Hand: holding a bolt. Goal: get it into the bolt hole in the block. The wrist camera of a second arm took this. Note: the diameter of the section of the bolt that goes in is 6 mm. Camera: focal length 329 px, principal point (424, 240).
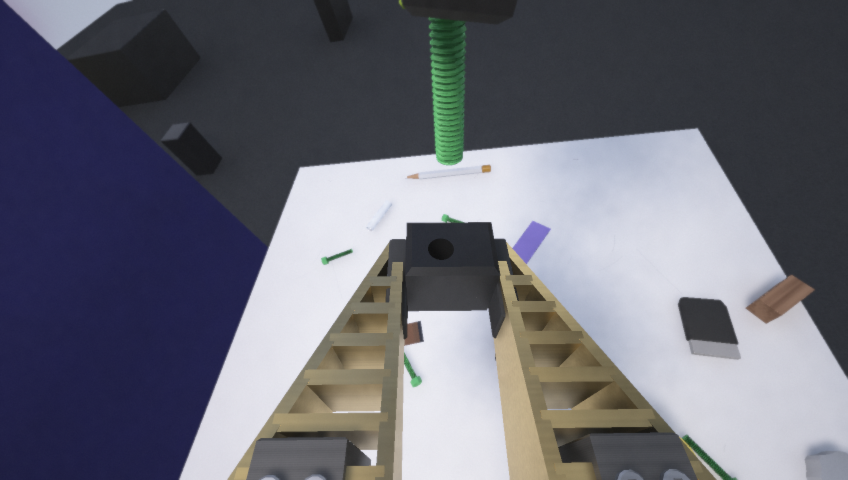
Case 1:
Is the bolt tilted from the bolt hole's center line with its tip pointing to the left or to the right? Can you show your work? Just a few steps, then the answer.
Tip at (449, 157)
20 mm back along its center line: (448, 59)
If it were straight, that would be at (457, 63)
The difference has a component of 9.9 px to the left
At about 5.94 px/mm, that's 9.9 / 5.94 = 1.7 mm
Its rear end leans asin(1.7 / 20) = 5° that way, so its tip points to the right
Answer: Right
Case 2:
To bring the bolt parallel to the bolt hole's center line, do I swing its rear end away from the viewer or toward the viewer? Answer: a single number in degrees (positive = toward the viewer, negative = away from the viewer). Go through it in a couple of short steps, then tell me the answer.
If it were straight, the bolt would be seen about 50° from end-on
It's seen about 54° from end-on
Its rear end leans 54 - 50 = 4° away from the viewer, so its tip points toward the viewer
Answer: 4
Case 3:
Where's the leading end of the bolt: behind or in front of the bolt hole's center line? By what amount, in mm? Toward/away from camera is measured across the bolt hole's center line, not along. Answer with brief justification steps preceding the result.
Tip at (449, 157), bolt hole at (440, 248)
Gap along the axis ≈ 30.1 mm
Pushed straight in, it lands at (442, 239)
Its miss has a component of 9.5 px away from the viewer
Scale that way ≈ 2.84 px/mm
Offset = 9.5 / 2.84 = 3.3 mm
Answer: Behind, 3.3 mm
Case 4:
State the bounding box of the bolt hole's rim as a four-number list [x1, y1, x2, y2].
[428, 238, 453, 259]
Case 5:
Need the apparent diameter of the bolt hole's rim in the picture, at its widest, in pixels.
26 px
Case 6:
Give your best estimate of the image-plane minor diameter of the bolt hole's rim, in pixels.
21 px
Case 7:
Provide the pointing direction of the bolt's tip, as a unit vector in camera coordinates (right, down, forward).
[0.07, 0.65, 0.76]
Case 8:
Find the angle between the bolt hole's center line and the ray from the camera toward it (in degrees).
34 degrees
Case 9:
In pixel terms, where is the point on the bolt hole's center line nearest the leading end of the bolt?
(447, 168)
